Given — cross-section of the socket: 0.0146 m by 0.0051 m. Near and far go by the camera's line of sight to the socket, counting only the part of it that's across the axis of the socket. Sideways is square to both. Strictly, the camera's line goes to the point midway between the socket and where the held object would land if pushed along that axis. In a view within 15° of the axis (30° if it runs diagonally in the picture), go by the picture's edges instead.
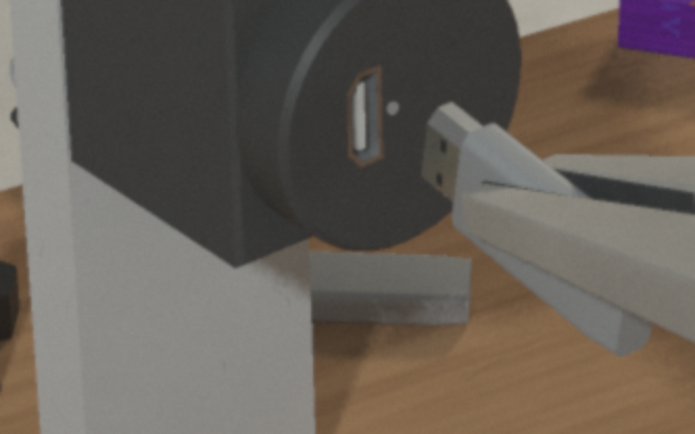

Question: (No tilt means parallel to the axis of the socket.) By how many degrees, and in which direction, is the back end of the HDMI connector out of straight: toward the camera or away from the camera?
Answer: 6°, away from the camera

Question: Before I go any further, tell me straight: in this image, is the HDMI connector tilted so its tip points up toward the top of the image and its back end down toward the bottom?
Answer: Yes

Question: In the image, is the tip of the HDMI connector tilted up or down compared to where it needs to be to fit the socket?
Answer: up

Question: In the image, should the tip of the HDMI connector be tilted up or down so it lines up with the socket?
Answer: down

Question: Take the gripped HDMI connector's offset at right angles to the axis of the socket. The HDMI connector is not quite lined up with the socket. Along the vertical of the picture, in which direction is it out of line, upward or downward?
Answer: Upward

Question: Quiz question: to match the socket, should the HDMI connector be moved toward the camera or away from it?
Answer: Toward it
